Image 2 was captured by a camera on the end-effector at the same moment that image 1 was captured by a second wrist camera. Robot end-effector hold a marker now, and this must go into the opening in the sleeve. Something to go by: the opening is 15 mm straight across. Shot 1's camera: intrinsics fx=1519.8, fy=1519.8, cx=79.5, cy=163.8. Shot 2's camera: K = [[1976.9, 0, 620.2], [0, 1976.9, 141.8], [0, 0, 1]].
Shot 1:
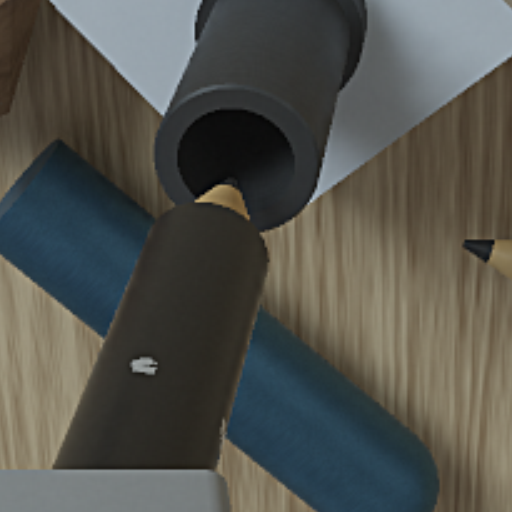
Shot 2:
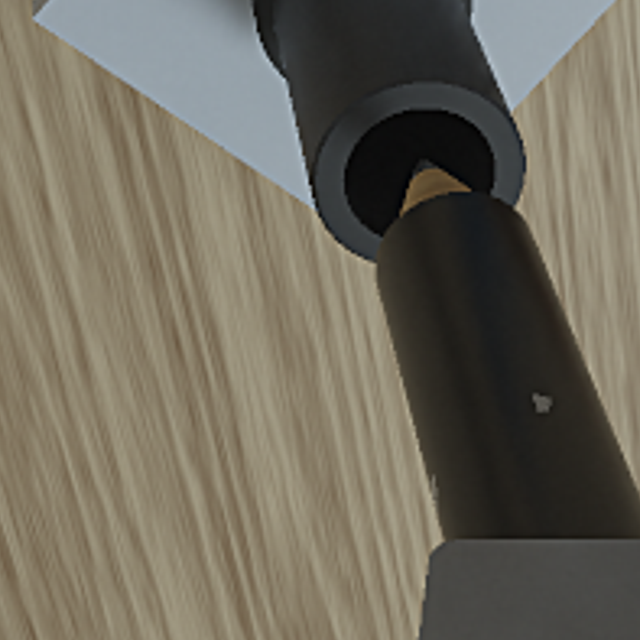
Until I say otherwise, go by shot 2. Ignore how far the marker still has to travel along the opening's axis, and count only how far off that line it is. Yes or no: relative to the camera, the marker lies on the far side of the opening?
No

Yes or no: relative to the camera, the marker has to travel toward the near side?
No

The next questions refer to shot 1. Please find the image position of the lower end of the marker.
(231, 183)

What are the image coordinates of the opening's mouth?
(235, 162)

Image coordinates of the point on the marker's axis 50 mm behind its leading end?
(152, 419)

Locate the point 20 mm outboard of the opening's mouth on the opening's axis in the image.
(209, 240)

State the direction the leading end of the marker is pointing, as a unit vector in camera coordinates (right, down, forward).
[0.24, -0.45, 0.86]

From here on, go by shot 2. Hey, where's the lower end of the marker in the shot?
(423, 166)

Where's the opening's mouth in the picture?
(420, 177)

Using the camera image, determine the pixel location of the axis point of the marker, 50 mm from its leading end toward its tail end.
(526, 474)

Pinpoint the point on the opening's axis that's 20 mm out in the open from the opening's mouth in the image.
(454, 281)

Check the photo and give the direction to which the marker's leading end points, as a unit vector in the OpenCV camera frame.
[-0.24, -0.45, 0.86]

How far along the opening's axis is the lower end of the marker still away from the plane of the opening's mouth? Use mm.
1.8 mm

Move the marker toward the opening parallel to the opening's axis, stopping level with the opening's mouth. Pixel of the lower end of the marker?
(421, 158)

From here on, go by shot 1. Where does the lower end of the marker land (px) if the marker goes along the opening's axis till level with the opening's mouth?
(233, 176)
